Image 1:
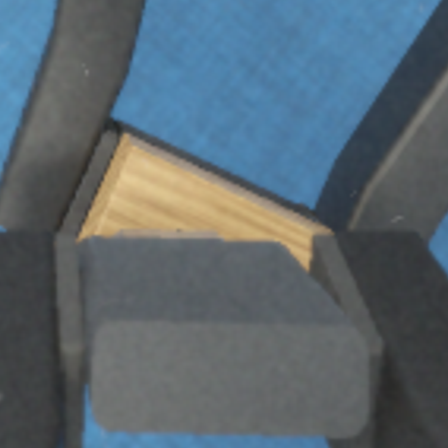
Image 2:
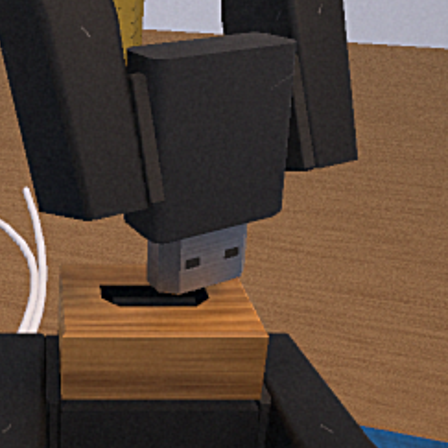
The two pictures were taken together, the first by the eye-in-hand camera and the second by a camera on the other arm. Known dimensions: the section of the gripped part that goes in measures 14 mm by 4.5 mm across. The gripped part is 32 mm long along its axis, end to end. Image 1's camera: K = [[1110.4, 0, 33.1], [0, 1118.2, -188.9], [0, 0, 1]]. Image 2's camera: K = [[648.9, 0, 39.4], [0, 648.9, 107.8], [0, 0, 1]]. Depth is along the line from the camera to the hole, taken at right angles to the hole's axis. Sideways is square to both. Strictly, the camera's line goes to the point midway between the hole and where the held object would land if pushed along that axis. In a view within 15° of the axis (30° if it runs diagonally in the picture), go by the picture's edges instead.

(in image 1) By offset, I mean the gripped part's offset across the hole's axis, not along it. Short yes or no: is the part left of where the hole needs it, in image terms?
Yes
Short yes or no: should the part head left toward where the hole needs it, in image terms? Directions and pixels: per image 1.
No
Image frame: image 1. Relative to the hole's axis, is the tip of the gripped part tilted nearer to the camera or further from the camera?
nearer
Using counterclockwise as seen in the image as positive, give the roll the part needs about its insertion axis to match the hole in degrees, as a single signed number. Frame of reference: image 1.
-22.9
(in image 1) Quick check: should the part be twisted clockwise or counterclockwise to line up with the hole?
clockwise
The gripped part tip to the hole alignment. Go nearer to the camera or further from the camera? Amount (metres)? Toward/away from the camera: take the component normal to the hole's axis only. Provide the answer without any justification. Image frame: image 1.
0.005 m further
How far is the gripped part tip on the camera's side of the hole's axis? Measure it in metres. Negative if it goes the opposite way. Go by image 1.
0.005
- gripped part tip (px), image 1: [167, 251]
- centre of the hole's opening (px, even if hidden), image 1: [213, 272]
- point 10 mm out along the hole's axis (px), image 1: [231, 301]
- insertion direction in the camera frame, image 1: [-0.01, 0.13, 0.99]
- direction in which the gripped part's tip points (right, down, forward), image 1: [-0.03, 0.10, 0.99]
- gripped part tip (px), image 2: [200, 278]
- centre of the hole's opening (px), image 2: [154, 295]
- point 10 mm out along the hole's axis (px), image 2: [159, 230]
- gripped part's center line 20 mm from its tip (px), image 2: [207, 138]
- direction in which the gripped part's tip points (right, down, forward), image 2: [0.03, 0.96, 0.29]
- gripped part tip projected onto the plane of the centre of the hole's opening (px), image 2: [198, 297]
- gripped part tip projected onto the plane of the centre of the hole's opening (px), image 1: [163, 244]
